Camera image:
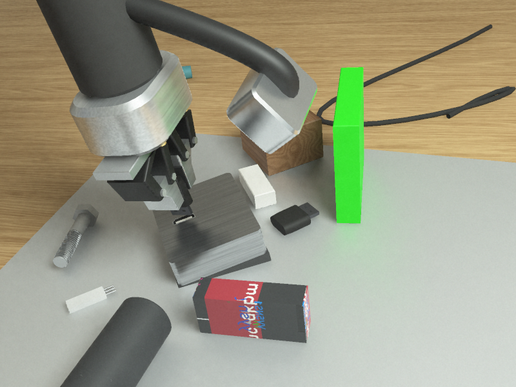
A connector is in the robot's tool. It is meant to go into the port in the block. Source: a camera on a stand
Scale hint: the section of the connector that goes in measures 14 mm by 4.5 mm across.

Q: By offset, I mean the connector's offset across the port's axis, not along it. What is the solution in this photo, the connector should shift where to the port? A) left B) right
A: A
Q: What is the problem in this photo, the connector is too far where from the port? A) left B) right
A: B
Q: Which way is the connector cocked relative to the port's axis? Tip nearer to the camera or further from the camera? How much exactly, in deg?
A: Further, 3.0°
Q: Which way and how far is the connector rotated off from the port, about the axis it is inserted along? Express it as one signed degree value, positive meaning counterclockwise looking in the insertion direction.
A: -35.7°
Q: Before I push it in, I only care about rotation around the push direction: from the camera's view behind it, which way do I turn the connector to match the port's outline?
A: Counterclockwise
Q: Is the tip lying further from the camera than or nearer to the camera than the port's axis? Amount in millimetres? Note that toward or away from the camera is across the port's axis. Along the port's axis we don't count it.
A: Further, 0.1 mm
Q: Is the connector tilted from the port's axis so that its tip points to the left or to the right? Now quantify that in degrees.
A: Right, 4.2°
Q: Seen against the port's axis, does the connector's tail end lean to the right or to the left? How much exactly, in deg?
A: Left, 4.2°
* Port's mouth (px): [183, 218]
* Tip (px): [183, 212]
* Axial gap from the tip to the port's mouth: 4.5 mm
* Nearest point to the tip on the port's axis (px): [181, 213]
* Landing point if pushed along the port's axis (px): [185, 218]
